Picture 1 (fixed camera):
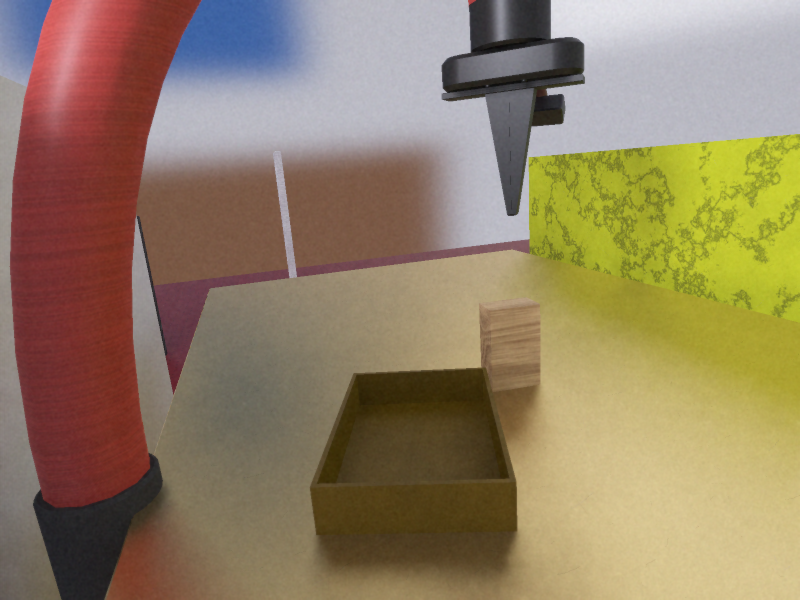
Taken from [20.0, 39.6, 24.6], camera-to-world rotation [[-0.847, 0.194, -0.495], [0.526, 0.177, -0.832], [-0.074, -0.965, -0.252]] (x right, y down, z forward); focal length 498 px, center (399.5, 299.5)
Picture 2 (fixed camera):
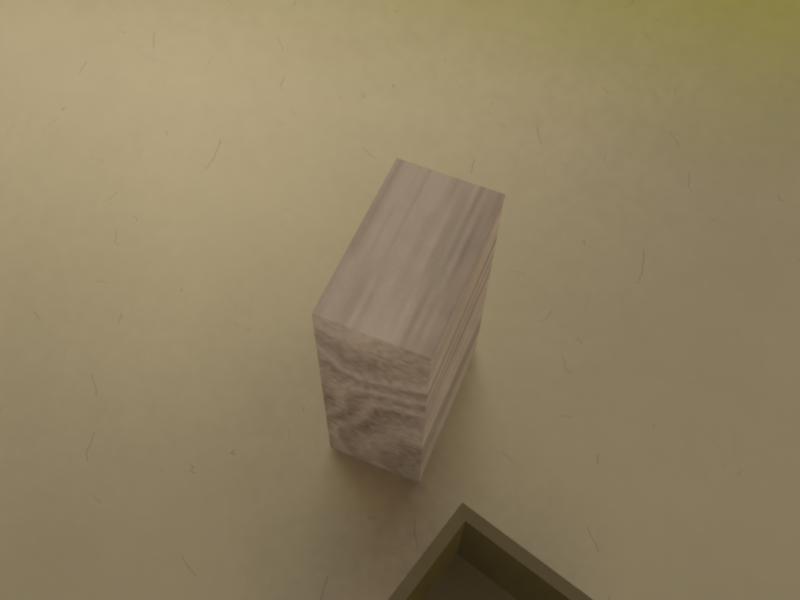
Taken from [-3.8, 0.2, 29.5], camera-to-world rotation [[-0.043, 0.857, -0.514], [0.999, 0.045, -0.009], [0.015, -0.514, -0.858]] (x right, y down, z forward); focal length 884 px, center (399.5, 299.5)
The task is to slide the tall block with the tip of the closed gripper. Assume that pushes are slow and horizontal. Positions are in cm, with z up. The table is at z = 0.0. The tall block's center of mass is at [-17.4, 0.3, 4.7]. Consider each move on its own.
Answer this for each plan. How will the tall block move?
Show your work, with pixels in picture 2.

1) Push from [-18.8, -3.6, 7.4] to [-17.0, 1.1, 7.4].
Center of mass: [408, 334]
Path: [282, 245] to [437, 301]
The push is 7.4 cm up, and the edge of the base is 1.7 cm past the center of mass.
Tipping takes table friction over about 0.2, and most tables have more.
Answer: It starts to tip over.

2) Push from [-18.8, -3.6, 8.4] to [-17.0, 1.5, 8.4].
Center of mass: [408, 334]
Path: [280, 223] to [454, 285]
The push is 8.4 cm up, and the edge of the base is 1.7 cm past the center of mass.
Tipping takes table friction over about 0.2, and most tables have more.
Answer: It starts to tip over.
